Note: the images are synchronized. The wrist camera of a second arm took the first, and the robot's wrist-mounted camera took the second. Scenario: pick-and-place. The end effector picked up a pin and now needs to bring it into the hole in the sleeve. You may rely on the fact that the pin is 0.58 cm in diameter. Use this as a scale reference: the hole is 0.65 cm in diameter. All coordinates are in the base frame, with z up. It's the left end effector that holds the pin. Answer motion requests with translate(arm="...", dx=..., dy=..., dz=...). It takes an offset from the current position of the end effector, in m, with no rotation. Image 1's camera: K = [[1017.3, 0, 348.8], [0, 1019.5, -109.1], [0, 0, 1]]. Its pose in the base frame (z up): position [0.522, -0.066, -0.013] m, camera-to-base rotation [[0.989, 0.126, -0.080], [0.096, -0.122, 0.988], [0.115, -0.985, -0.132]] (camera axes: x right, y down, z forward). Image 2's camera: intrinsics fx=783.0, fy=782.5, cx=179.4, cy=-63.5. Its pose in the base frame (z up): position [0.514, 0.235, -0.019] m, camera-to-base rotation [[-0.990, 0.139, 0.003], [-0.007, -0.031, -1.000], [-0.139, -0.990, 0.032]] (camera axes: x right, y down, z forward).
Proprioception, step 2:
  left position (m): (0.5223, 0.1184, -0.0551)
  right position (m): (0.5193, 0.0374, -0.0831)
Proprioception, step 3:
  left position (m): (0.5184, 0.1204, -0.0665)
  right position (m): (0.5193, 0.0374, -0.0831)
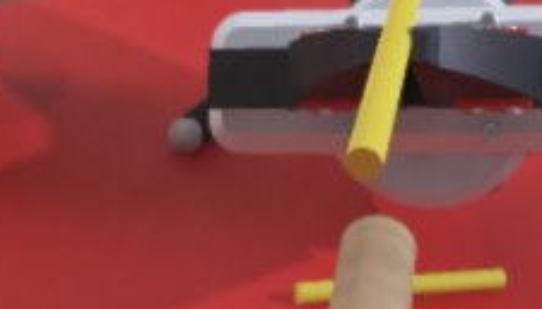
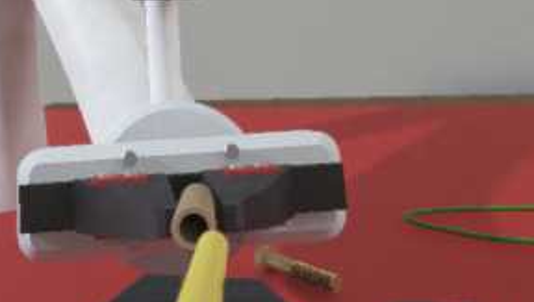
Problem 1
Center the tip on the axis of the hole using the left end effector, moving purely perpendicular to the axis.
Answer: translate(arm="left", dx=0.0039, dy=-0.0002, dz=0.0012)

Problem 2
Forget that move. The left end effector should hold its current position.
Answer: translate(arm="left", dx=0.0000, dy=0.0000, dz=0.0000)
